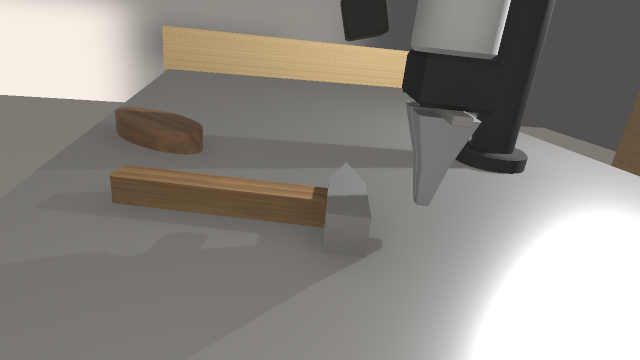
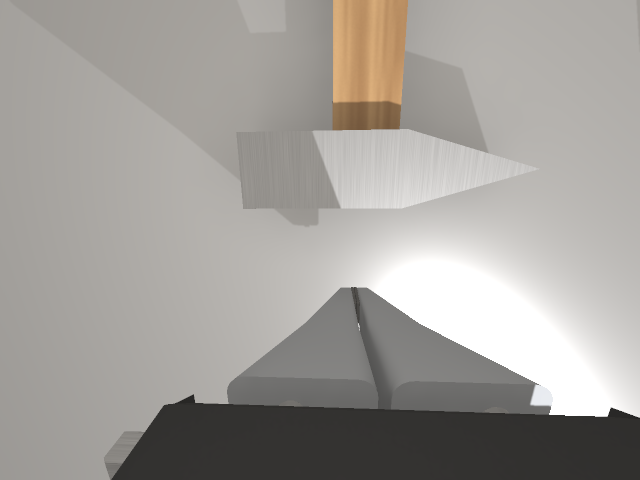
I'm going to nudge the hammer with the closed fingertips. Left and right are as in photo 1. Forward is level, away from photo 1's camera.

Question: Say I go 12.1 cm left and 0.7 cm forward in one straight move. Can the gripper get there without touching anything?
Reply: No.
